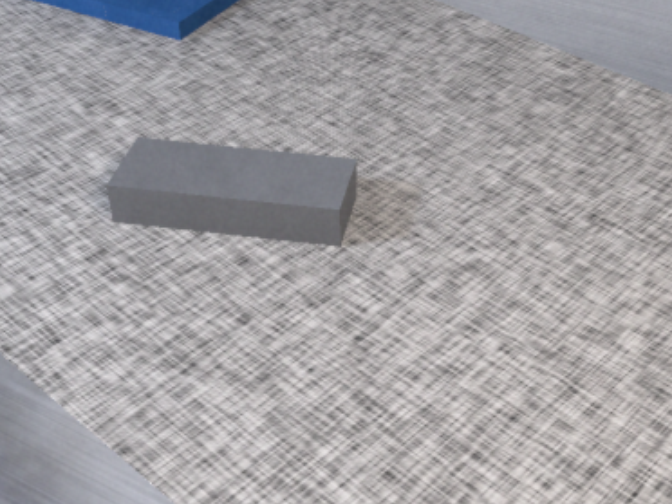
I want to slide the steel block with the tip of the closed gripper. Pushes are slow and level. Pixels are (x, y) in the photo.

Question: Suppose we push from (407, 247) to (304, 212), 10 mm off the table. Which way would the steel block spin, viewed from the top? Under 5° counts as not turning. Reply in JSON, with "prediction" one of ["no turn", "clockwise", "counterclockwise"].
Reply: {"prediction": "no turn"}
